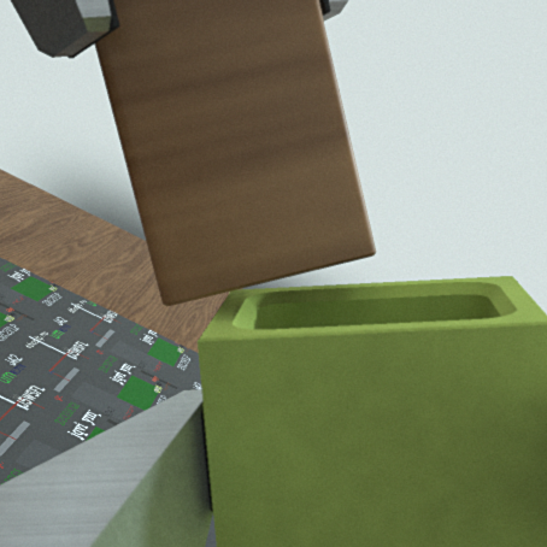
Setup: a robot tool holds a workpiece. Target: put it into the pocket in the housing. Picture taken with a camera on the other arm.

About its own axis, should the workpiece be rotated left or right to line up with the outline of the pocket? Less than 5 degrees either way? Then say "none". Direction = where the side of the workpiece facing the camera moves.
Left
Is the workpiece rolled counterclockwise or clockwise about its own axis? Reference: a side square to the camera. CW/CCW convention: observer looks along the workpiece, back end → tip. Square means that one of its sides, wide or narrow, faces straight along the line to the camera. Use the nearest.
Counterclockwise
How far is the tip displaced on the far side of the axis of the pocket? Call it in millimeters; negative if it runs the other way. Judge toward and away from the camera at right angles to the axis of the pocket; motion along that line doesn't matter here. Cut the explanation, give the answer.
6.2
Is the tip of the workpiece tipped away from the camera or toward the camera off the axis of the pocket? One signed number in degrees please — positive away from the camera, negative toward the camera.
-7
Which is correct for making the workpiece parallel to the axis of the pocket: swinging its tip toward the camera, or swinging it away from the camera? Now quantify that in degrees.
Away, 7 degrees
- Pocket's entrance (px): (372, 303)
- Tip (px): (267, 279)
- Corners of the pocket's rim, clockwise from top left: (258, 294), (485, 282), (508, 314), (241, 328)
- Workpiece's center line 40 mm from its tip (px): (211, 52)
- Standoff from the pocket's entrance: 4.3 mm
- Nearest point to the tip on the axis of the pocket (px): (371, 279)
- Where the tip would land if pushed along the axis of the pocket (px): (269, 302)
